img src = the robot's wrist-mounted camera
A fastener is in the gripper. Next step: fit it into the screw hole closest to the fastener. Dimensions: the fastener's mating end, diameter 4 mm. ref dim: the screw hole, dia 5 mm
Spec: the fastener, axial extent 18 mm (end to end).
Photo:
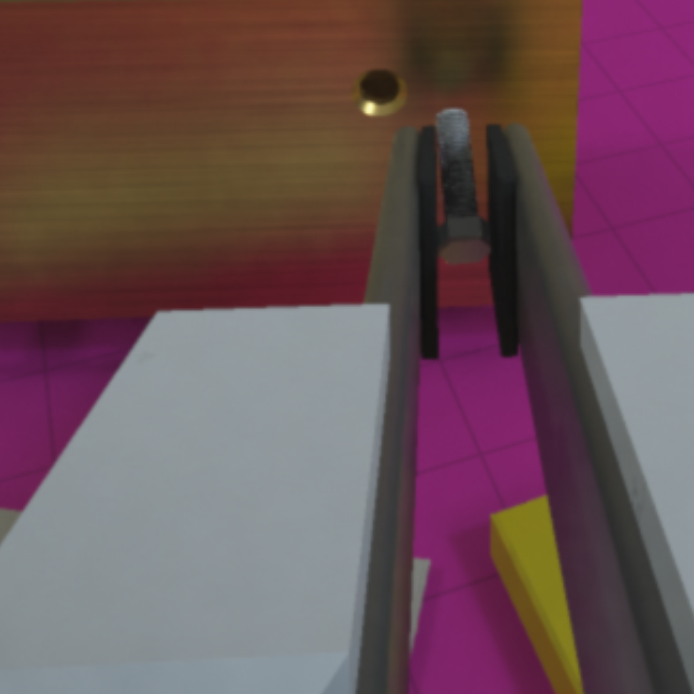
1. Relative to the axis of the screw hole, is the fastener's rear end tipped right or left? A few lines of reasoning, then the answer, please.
Tip at (451, 117)
10 mm back along its center line: (458, 190)
If it were straight, that would be at (452, 169)
The difference has a component of 7.1 px right
At about 8.73 px/mm, that's 7.1 / 8.73 = 0.8 mm
Its rear end leans asin(0.8 / 10) = 5° that way, so its tip points left
Answer: Right
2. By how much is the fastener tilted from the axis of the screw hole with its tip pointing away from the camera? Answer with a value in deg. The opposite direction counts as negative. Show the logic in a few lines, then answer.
If it were straight, the fastener would be seen about 36° from end-on
It's seen about 58° from end-on
Its rear end leans 58 - 36 = 22° farther from the camera, so its tip points closer to the camera
Answer: -22
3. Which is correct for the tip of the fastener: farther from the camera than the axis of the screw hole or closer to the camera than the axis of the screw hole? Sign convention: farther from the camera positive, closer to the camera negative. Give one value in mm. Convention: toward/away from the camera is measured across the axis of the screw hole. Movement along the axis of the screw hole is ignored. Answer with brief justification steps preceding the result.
Tip at (451, 117), screw hole at (379, 92)
Gap along the axis ≈ 3.9 mm
Pushed straight in, it lands at (450, 98)
Its miss has a component of 5.9 px farther from the camera
Scale that way ≈ 6.76 px/mm
Offset = 5.9 / 6.76 = 0.9 mm
Answer: 0.9
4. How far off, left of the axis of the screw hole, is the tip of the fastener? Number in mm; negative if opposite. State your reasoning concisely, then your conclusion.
Tip at (451, 117), screw hole at (379, 92)
Gap along the axis ≈ 3.9 mm
Pushed straight in, it lands at (450, 98)
Its miss has a component of 71.5 px right
Scale that way ≈ 8.19 px/mm
Offset = 71.5 / 8.19 = 8.7 mm
Answer: -8.7
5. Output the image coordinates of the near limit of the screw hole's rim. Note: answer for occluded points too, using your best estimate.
(379, 75)
